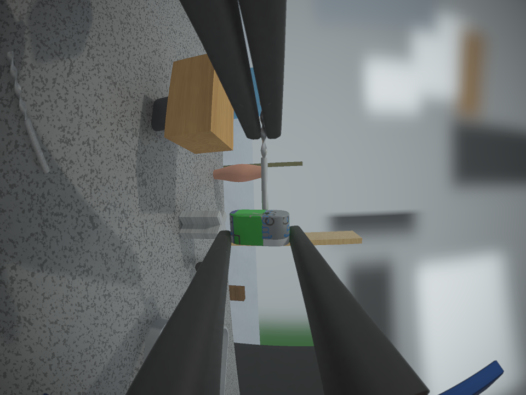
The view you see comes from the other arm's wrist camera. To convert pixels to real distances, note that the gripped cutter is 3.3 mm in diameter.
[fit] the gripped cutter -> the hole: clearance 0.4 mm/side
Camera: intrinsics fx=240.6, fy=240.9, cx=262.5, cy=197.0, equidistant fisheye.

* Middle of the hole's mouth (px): x=265, y=213
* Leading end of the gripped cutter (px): x=265, y=209
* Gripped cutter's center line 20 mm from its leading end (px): x=264, y=169
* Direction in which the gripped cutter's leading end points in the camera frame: [0.02, 0.98, 0.18]
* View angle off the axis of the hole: 76°
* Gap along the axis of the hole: 2.8 mm
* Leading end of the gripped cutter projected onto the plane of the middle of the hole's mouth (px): x=265, y=214
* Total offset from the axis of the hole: 3.0 mm
